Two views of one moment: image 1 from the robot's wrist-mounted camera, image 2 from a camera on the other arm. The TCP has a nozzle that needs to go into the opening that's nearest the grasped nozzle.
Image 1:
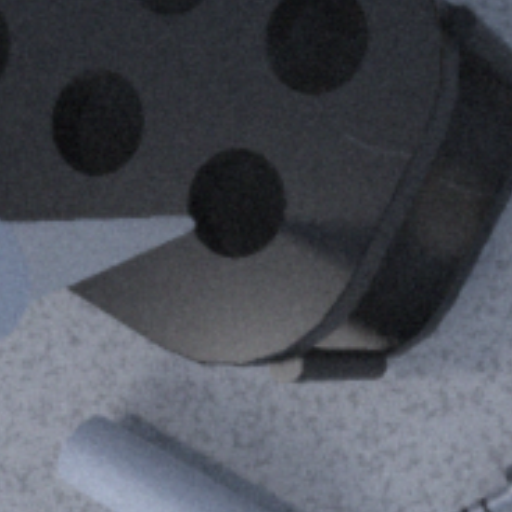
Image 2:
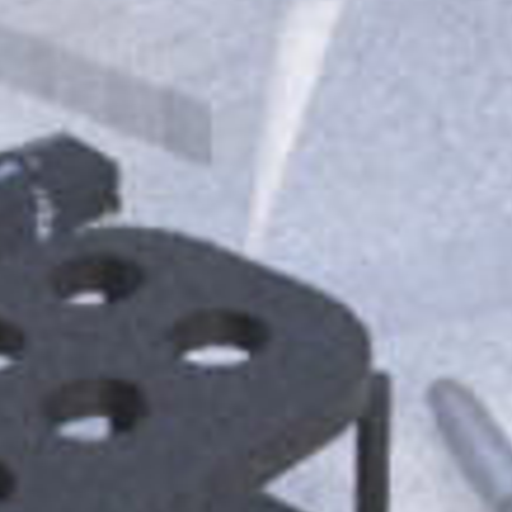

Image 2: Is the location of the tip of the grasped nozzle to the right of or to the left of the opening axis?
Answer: Right

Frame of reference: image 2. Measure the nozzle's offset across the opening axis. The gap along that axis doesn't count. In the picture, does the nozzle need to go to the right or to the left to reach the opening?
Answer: It needs to go to the left.

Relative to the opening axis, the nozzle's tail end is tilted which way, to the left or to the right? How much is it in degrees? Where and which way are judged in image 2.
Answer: Right, 12 degrees

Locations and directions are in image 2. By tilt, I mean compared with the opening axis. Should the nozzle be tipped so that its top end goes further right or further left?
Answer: left

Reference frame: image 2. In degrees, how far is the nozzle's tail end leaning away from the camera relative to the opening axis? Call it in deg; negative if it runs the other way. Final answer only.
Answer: -3

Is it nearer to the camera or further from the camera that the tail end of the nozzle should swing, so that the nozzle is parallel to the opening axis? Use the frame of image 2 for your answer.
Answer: Further

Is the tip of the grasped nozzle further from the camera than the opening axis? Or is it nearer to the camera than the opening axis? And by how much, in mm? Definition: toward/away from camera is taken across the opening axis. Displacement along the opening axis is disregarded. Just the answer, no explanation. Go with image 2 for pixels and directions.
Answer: Nearer, 1 mm
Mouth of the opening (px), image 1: [236, 203]
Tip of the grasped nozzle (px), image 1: [187, 223]
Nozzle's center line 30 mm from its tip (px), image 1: [41, 258]
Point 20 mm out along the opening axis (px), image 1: [157, 182]
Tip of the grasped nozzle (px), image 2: [246, 252]
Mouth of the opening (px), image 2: [218, 335]
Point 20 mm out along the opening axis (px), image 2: [215, 205]
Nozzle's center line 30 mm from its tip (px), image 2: [294, 52]
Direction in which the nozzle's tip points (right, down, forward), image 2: [-0.17, 0.83, 0.54]
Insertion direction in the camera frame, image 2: [0.04, 0.87, 0.49]
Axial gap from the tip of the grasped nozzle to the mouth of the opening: 13 mm
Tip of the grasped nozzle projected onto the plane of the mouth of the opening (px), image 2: [247, 338]
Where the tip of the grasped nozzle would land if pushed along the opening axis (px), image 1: [237, 234]

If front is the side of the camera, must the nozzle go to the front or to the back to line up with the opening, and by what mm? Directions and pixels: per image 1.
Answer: To the back, 1 mm.

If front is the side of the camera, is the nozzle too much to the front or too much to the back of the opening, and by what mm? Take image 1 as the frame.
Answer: Too much to the front, 1 mm.

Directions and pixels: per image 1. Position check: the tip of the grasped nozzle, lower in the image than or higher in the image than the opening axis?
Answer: Lower
